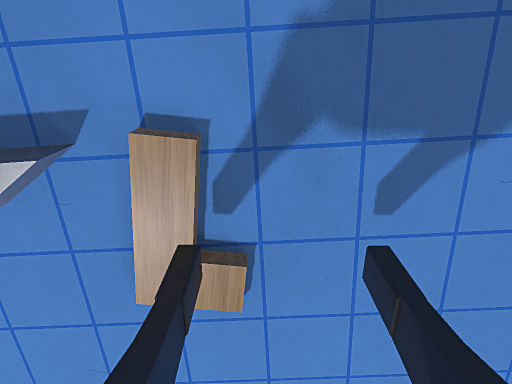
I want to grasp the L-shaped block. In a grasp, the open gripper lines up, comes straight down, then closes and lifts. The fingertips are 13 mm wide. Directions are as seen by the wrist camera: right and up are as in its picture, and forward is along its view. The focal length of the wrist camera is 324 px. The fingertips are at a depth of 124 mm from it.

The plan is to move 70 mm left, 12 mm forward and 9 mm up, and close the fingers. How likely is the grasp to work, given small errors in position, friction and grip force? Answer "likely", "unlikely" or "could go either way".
unlikely
